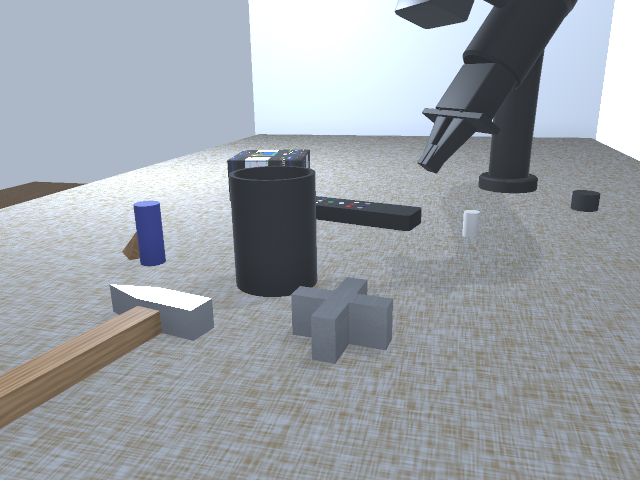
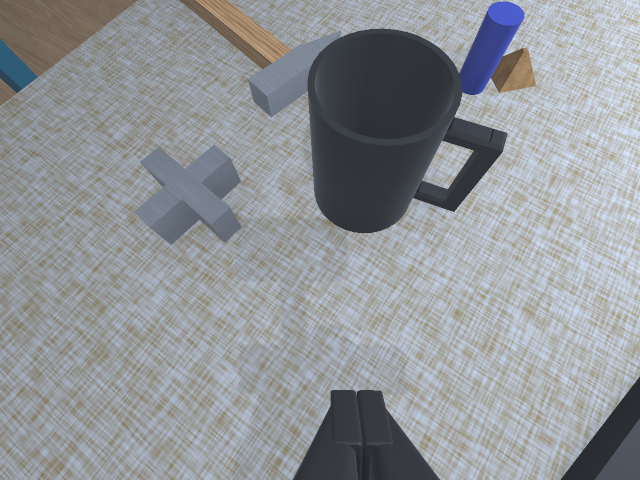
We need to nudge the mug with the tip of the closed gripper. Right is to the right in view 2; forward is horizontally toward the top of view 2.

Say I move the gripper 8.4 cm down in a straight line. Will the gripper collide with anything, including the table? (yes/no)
no
